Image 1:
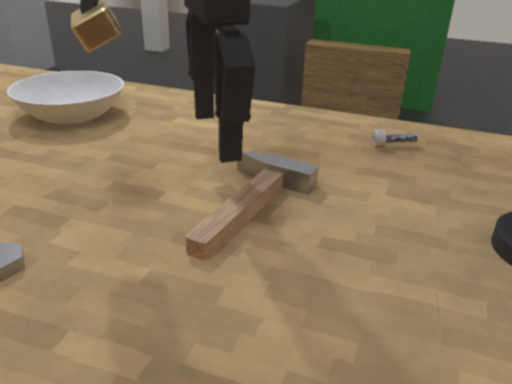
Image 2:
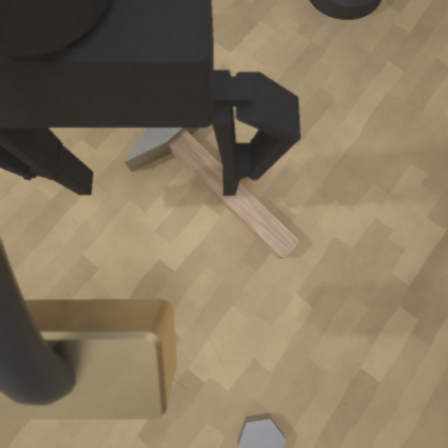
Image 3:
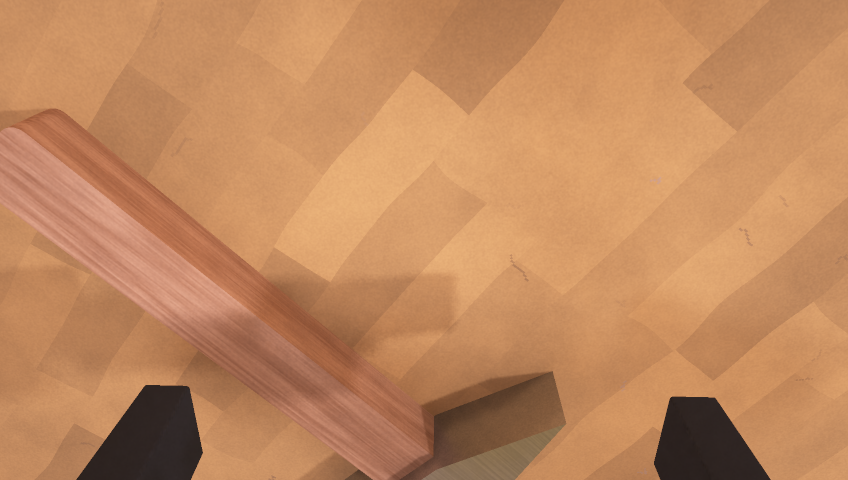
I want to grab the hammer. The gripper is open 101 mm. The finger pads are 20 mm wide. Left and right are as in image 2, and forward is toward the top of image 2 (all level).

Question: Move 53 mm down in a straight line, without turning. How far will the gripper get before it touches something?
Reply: About 44 mm
